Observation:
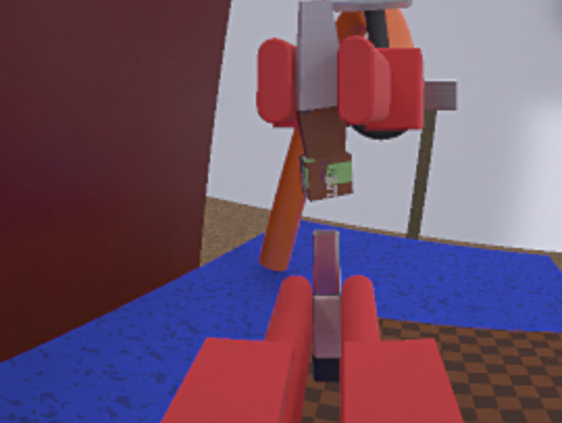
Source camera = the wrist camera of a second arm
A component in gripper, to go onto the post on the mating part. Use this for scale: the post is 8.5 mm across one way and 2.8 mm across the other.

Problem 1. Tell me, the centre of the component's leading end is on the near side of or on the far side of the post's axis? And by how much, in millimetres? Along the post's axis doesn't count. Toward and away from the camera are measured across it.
Unclear from this view: somewhere between 8 mm to the near side and 4 mm to the far side. A closer look or another angle would help.

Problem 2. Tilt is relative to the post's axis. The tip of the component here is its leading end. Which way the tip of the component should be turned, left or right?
It should be turned to the left.

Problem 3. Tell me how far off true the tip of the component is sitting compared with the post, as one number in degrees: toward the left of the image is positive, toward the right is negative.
-3°

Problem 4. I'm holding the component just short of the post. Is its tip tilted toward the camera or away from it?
Away from the camera.

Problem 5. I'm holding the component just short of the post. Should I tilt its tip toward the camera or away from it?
Toward the camera.

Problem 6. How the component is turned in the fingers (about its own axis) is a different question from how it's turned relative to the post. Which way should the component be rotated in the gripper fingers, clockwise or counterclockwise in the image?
Clockwise

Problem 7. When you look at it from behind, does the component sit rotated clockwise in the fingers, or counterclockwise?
counterclockwise

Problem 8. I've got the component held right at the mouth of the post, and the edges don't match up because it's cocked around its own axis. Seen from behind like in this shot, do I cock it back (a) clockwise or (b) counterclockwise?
a

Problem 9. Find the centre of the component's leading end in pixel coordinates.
(327, 193)

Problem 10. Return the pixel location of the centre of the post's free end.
(325, 230)

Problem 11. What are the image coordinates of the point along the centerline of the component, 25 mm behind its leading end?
(322, 112)

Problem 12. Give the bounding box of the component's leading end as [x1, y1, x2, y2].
[301, 184, 354, 202]

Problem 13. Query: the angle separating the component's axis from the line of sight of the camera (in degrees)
67°

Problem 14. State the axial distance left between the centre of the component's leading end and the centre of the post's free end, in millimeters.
12 mm

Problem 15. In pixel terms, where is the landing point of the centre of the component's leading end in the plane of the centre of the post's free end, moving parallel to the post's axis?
(328, 232)
